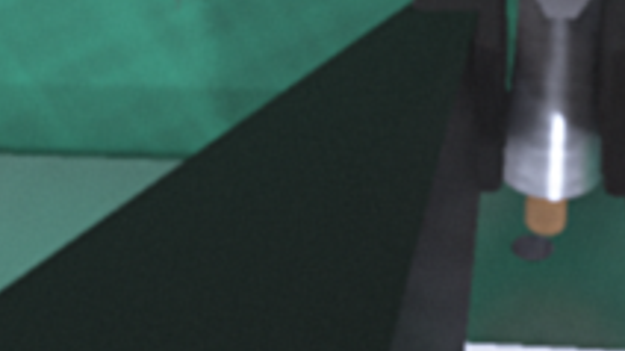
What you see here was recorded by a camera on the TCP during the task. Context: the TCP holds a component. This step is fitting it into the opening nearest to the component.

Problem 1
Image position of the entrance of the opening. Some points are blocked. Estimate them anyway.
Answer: (532,247)

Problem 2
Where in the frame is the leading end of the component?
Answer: (545,222)

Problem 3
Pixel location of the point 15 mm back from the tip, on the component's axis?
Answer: (552,109)

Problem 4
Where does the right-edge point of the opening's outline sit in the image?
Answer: (553,247)

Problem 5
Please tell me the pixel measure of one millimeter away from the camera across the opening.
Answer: 5.3

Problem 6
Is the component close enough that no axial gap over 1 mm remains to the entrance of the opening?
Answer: No

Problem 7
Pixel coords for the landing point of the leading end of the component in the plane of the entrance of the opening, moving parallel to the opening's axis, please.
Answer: (545,270)

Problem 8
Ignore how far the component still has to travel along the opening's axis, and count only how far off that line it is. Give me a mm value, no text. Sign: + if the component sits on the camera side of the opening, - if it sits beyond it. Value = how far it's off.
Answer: 4.1

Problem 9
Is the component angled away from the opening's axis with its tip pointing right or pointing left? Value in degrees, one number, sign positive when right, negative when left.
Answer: -3

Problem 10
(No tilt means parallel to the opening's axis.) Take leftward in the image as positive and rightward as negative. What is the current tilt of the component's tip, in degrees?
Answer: 3°
